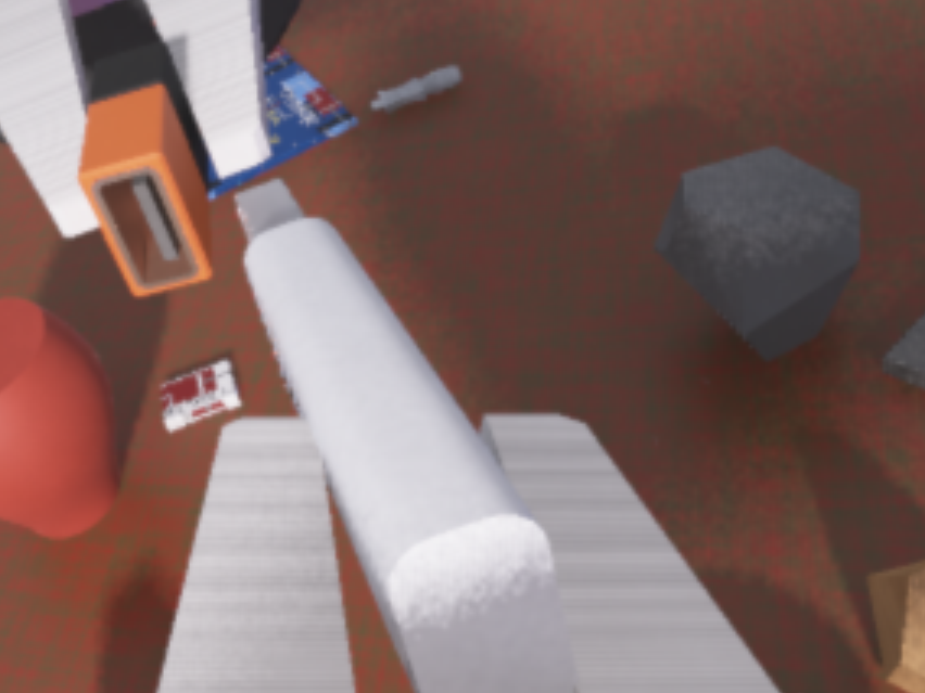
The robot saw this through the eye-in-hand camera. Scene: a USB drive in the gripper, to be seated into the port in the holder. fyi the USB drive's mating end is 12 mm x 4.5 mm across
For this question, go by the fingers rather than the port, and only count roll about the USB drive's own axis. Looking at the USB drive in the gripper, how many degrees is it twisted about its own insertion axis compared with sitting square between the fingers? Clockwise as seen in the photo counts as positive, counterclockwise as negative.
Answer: -17.6°
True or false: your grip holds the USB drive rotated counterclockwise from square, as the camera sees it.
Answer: True
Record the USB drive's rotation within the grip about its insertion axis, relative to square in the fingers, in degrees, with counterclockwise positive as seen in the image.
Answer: +17.6°
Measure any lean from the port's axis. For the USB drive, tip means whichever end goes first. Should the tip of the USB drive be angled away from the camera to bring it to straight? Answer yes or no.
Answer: no
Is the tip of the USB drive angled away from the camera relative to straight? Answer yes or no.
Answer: yes
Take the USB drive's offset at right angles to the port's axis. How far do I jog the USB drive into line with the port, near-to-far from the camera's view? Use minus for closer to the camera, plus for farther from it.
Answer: +2.9 mm
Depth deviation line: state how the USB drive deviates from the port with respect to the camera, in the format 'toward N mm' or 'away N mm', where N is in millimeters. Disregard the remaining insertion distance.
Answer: toward 2.9 mm
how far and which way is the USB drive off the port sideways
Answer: 11.9 mm right
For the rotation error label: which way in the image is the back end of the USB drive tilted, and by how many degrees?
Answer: Right, 7.8°
